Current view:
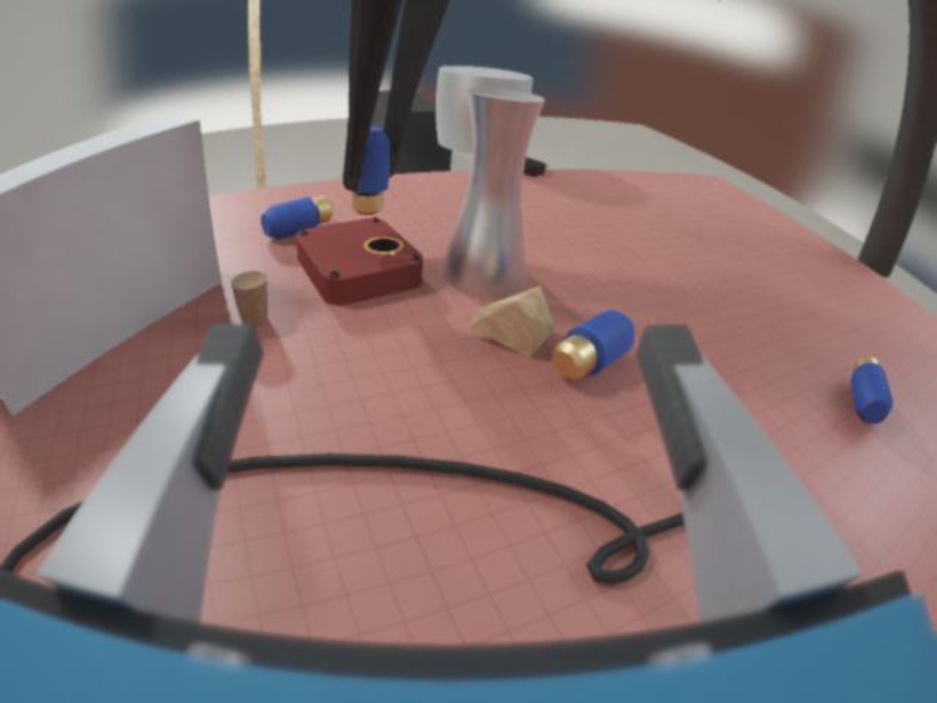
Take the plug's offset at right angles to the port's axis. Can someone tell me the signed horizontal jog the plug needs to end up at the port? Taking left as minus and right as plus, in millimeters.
+9 mm
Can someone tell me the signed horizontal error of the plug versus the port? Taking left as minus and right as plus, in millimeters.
-9 mm
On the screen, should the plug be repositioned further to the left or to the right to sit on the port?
It should be repositioned further to the right.
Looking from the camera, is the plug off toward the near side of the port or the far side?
Far side
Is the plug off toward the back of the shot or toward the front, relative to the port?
Toward the back
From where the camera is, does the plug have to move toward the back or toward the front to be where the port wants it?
front
